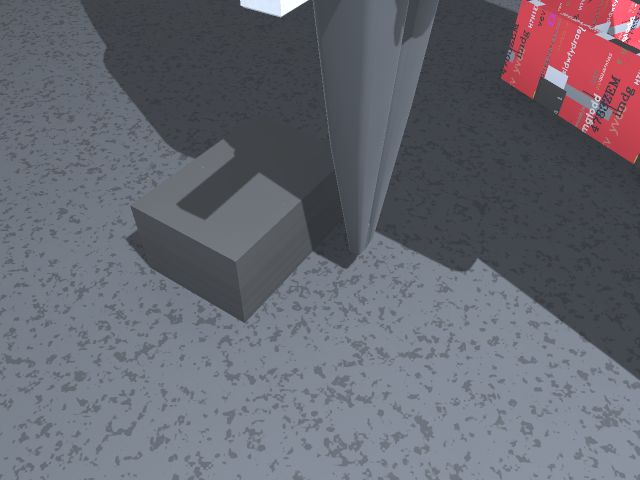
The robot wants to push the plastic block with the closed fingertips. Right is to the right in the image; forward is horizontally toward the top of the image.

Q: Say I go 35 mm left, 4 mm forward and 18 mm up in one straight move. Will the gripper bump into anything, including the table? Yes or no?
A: Yes
